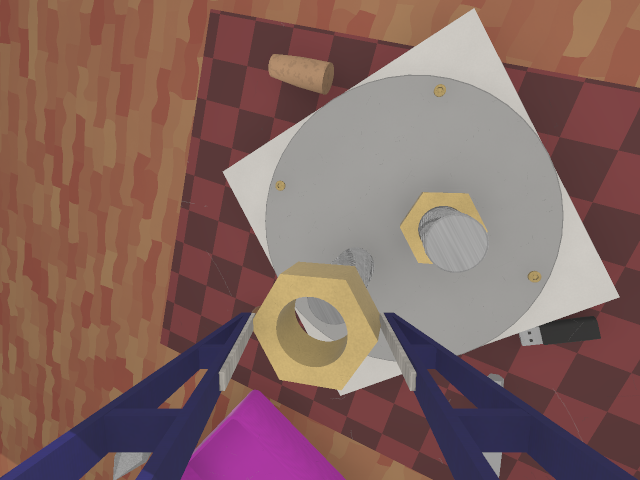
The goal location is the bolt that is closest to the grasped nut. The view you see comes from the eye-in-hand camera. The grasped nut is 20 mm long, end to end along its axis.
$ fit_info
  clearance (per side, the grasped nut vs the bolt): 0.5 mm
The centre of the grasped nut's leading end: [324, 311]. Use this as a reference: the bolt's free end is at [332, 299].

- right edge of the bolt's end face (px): [357, 302]
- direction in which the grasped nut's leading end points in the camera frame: [0.25, -0.16, 0.96]
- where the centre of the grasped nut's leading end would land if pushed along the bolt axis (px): [332, 300]
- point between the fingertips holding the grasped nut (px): [317, 319]
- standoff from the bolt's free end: 1.5 cm
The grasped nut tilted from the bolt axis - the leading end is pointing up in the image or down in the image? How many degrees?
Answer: 0°
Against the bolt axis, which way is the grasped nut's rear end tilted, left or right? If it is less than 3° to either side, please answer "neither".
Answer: neither
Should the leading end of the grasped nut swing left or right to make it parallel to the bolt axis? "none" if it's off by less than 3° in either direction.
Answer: none
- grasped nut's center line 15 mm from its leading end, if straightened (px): [315, 326]
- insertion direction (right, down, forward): [0.25, -0.15, 0.96]
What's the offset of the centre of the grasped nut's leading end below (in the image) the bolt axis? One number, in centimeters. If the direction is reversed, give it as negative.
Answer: 0.0
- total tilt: 0°
